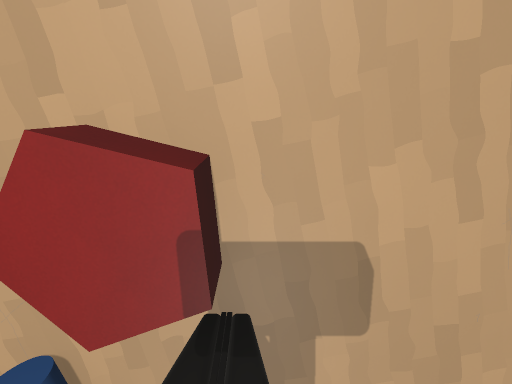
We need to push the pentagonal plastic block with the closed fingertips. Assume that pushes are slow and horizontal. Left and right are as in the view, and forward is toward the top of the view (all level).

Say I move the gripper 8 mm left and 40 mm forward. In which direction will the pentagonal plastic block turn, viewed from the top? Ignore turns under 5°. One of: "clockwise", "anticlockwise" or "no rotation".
anticlockwise
